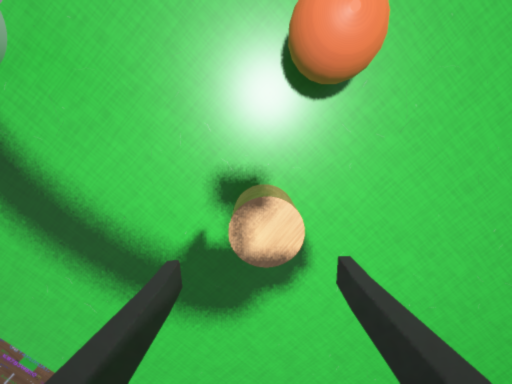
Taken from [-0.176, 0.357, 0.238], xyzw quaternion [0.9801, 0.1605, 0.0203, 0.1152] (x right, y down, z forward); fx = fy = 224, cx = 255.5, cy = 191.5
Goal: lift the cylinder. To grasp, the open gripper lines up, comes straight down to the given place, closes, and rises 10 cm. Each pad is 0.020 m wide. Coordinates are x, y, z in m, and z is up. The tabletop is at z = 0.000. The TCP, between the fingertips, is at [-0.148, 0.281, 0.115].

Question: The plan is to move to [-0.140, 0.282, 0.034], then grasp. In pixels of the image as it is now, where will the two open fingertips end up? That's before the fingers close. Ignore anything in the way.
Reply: [216, 226] and [315, 224]

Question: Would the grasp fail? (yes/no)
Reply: no

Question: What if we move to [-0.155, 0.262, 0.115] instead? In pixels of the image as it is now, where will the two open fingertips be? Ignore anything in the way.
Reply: [162, 297] and [314, 293]

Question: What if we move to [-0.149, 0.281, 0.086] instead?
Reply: [192, 250] and [322, 247]
